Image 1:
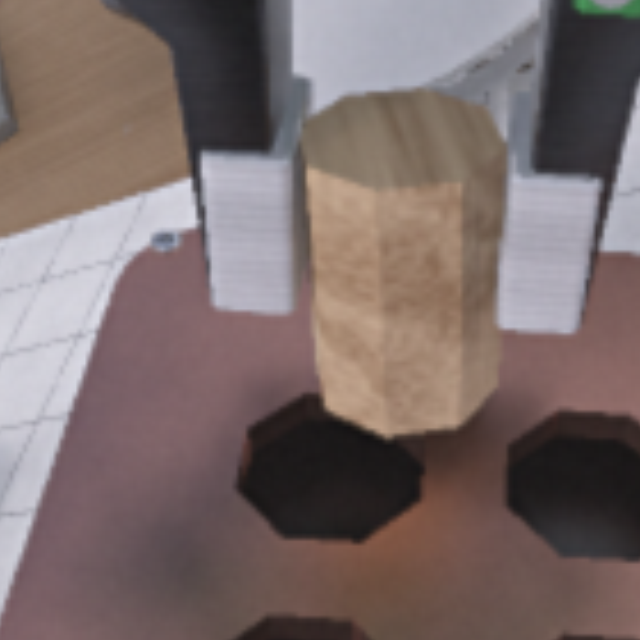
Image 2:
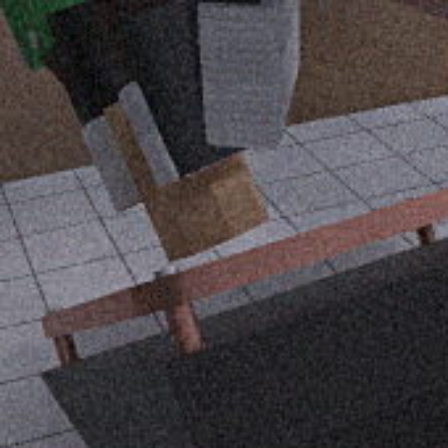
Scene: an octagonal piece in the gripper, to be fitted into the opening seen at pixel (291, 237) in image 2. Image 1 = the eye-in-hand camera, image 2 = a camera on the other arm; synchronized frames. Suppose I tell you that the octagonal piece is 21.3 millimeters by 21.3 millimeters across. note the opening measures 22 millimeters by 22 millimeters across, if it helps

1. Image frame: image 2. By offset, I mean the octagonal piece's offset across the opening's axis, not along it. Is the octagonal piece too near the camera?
No
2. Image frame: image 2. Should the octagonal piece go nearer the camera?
Yes
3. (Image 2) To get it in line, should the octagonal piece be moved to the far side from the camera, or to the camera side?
To the camera side, 2.8 mm.
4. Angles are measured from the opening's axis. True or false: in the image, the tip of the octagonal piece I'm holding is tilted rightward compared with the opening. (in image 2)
True
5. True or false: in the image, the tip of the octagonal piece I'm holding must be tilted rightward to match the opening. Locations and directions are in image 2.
False
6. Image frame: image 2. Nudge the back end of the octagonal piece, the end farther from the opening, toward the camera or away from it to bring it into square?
Away from it
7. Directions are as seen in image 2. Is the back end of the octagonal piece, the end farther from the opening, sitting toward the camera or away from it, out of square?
Toward the camera
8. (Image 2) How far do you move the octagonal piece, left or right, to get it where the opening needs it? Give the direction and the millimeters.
13.8 mm right
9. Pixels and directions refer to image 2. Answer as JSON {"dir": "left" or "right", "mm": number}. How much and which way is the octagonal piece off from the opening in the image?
{"dir": "left", "mm": 13.8}
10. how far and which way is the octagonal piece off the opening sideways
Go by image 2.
13.8 mm left
